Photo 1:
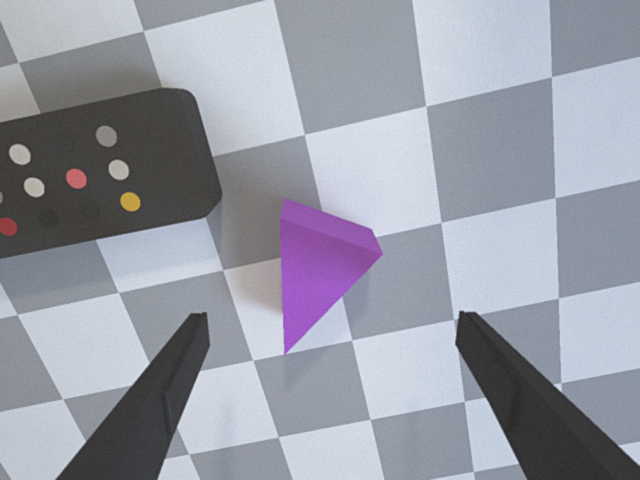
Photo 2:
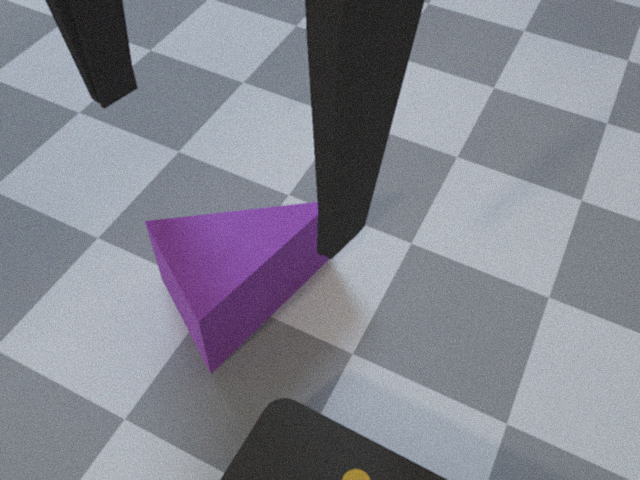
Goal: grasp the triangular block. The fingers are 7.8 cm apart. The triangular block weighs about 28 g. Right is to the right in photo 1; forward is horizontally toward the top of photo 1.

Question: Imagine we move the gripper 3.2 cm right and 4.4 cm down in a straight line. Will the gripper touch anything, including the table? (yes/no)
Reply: yes
